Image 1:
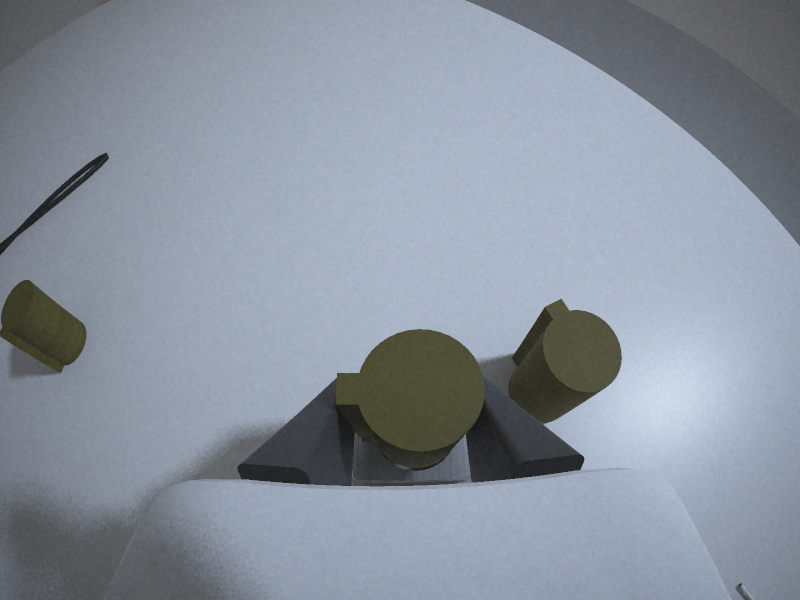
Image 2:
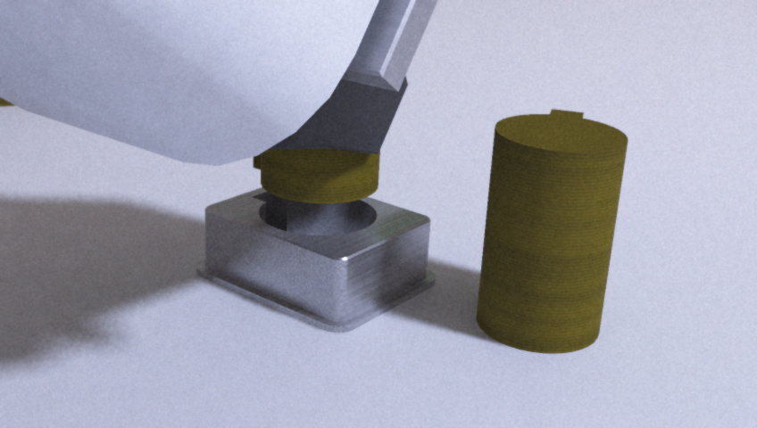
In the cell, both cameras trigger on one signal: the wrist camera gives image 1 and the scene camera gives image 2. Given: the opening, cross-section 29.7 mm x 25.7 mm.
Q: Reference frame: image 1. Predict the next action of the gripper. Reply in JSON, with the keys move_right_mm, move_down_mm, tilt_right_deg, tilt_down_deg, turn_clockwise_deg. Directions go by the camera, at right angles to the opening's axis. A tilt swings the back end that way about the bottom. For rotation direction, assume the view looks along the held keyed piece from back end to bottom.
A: {"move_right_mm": 0.0, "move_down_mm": 0.2, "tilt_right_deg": 0, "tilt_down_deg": 0, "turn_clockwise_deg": 0}
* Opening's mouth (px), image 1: (415, 430)
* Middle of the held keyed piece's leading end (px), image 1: (415, 425)
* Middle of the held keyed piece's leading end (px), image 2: (319, 182)
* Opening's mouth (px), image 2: (318, 212)
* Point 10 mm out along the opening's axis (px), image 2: (319, 169)
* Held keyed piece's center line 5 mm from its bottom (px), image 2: (320, 160)
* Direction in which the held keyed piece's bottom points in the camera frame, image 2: [-0.05, 0.93, 0.36]
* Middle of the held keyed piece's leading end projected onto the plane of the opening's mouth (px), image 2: (318, 212)
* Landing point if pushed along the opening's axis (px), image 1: (415, 429)

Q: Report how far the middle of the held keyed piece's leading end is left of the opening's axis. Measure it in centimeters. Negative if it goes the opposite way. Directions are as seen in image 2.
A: 0.0
